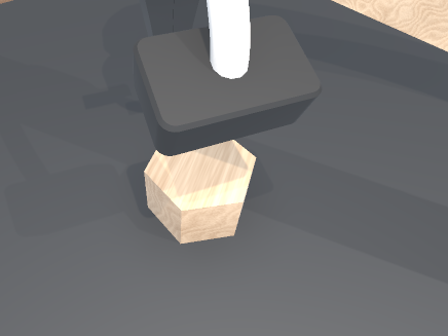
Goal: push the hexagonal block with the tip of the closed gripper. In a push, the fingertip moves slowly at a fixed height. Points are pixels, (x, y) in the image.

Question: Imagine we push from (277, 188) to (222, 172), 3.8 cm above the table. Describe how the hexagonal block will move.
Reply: It slides along with almost no turn.
